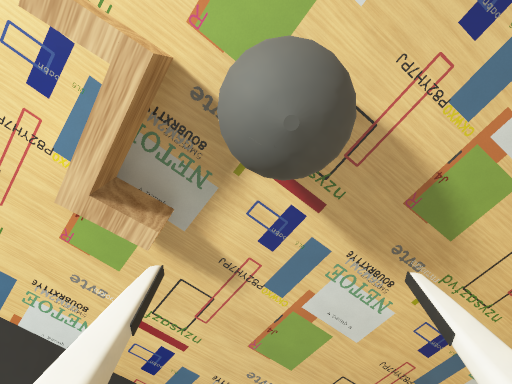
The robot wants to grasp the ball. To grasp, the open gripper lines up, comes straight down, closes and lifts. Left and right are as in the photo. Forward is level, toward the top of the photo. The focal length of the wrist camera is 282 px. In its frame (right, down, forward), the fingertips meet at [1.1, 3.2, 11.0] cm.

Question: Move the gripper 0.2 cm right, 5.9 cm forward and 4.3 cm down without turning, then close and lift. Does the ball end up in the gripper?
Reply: Yes.

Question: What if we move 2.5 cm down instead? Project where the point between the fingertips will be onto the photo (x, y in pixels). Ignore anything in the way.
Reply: [280, 238]

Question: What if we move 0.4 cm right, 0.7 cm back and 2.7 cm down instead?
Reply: [287, 248]

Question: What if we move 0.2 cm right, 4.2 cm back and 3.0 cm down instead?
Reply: [281, 300]

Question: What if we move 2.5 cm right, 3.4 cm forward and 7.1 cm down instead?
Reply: [321, 145]

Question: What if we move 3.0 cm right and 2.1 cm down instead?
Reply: [347, 244]

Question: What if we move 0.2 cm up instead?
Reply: [284, 276]

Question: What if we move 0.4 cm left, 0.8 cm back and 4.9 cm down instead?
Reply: [270, 228]

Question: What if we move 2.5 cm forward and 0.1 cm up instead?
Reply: [286, 216]
